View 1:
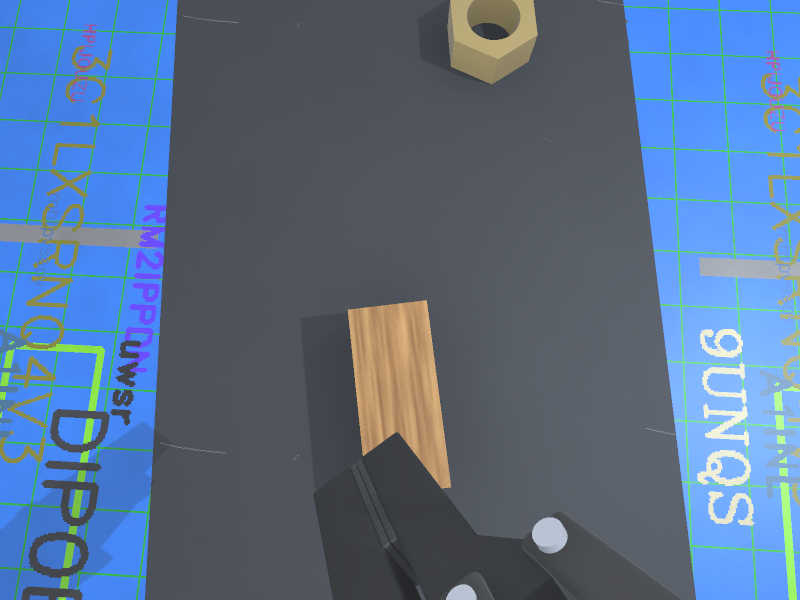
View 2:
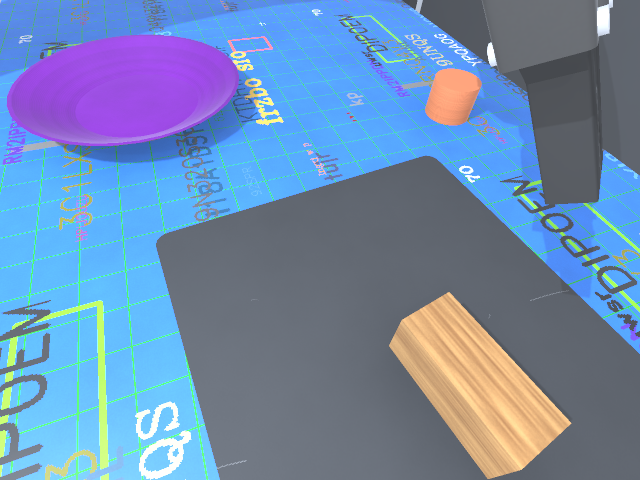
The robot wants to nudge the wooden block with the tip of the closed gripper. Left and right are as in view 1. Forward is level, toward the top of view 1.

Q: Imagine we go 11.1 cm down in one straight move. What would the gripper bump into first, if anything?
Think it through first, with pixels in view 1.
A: Path of the gripper's tip: [369, 480] to [388, 446]
Height above the table: 12.4 cm to 1.2 cm
After 9.1 cm, a finger hits the wooden block at [398, 457].
Answer: The wooden block
